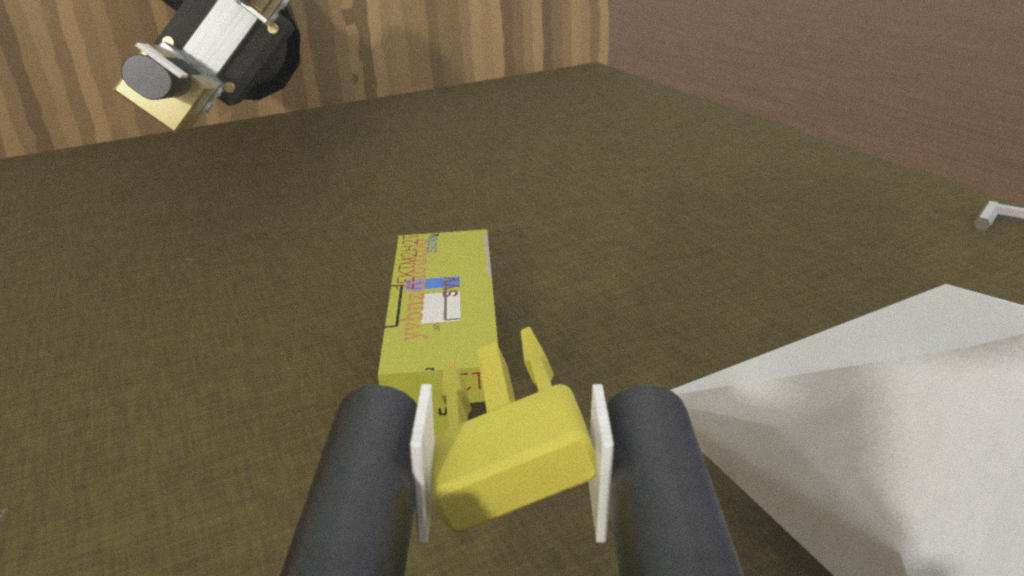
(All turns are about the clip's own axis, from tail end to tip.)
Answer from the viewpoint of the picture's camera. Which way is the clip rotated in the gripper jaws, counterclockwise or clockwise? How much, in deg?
22 deg counterclockwise
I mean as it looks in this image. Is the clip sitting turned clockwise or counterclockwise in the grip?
Counterclockwise
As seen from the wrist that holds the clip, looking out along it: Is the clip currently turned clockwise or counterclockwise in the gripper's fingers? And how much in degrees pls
22 deg counterclockwise
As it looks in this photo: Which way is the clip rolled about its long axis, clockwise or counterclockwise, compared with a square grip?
Counterclockwise
